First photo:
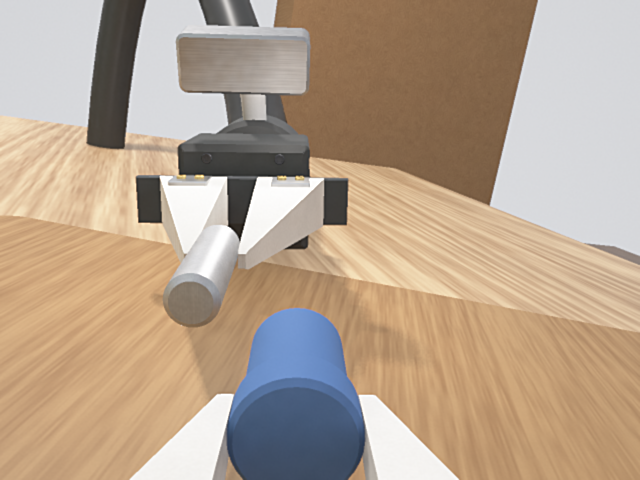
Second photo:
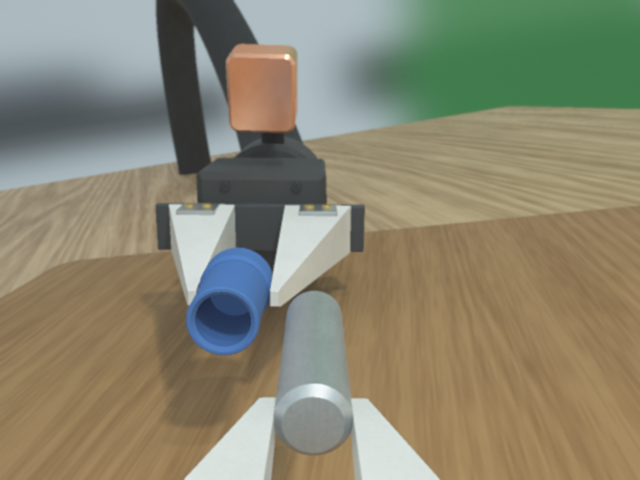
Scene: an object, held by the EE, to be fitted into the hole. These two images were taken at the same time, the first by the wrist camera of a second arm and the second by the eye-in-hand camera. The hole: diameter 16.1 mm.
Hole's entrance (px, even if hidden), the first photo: [297, 350]
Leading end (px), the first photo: [190, 302]
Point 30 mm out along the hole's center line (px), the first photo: [297, 304]
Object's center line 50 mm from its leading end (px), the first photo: [217, 248]
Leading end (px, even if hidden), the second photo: [314, 314]
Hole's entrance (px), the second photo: [222, 322]
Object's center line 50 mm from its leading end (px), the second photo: [313, 412]
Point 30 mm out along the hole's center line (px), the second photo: [203, 370]
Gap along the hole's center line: 11.6 mm
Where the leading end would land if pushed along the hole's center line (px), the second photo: [314, 299]
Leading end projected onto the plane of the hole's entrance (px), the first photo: [181, 320]
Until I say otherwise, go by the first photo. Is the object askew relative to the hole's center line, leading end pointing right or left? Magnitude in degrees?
0 degrees
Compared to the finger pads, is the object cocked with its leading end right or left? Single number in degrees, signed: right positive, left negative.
0
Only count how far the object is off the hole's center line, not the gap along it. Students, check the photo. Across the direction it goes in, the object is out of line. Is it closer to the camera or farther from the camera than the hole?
Closer
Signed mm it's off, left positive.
27.0 mm
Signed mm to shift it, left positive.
-27.0 mm
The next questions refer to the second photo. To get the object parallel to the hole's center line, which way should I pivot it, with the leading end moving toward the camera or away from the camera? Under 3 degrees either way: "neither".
neither
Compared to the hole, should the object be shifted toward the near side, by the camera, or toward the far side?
Toward the far side, 12.2 mm.
